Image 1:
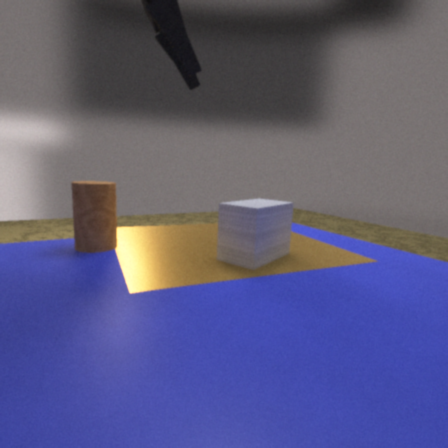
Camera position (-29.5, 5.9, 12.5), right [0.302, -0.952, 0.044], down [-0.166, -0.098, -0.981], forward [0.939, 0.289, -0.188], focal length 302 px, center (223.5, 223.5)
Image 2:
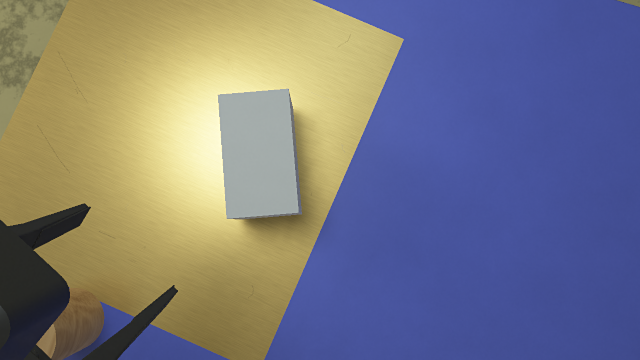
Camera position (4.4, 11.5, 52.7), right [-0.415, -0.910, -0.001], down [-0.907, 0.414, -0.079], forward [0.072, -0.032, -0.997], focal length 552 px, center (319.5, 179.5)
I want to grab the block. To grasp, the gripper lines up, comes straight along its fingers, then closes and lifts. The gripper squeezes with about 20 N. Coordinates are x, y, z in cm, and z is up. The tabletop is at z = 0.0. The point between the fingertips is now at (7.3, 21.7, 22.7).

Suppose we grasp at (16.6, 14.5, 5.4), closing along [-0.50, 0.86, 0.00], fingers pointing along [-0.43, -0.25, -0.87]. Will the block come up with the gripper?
No.
